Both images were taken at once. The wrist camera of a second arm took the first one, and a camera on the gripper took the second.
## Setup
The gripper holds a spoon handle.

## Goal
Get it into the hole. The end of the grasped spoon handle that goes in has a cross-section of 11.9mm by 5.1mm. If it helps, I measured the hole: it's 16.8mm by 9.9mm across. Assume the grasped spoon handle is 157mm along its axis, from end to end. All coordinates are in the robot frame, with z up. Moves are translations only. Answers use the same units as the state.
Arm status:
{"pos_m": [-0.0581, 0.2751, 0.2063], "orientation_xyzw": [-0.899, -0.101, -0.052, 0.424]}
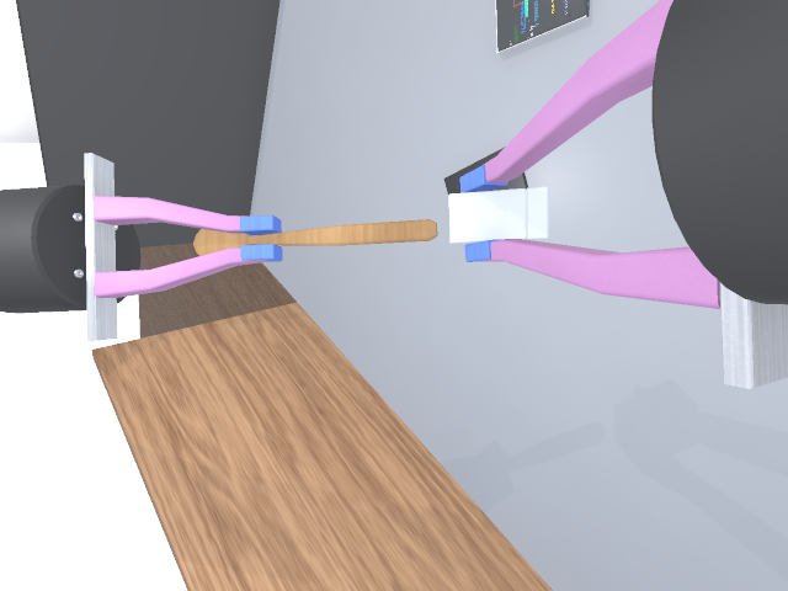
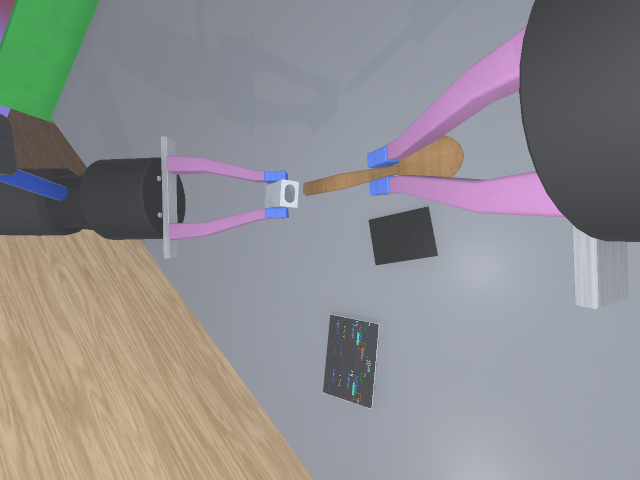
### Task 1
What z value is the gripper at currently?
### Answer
0.2063 m
